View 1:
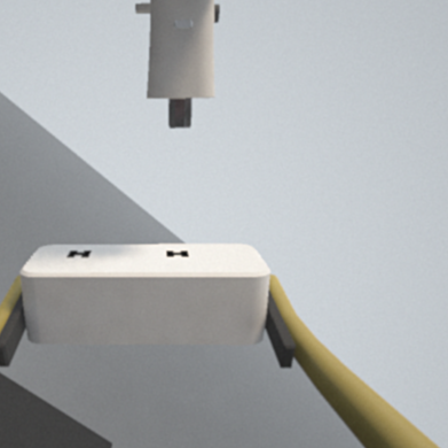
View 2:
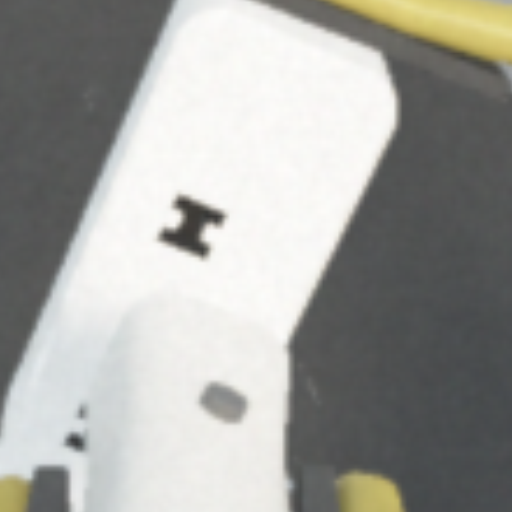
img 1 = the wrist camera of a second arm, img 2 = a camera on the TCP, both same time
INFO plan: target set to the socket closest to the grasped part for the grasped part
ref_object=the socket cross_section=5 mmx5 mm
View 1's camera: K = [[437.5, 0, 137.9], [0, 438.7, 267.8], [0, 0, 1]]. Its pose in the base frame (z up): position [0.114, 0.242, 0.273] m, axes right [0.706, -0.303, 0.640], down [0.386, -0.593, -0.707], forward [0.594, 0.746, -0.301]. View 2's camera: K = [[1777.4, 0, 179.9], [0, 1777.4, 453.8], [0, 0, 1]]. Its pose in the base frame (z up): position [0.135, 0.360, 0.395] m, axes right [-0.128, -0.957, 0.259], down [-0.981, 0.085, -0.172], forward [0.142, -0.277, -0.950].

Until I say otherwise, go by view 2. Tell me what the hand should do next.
It's lined up and straight, so push it straight in.

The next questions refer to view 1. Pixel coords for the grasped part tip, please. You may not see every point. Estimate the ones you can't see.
(179, 127)

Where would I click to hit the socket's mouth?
(177, 253)

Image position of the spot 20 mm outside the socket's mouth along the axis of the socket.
(178, 162)

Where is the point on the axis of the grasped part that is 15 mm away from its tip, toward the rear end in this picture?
(180, 45)

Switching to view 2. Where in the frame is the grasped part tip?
(187, 354)

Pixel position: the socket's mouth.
(192, 226)

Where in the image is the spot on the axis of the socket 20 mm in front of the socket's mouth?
(189, 317)

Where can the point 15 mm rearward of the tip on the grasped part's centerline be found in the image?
(184, 447)

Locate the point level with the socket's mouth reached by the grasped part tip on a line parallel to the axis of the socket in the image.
(191, 227)

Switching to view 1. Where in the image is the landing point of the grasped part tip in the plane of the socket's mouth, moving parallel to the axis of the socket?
(177, 253)

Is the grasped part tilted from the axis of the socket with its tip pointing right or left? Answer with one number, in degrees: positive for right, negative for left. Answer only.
0
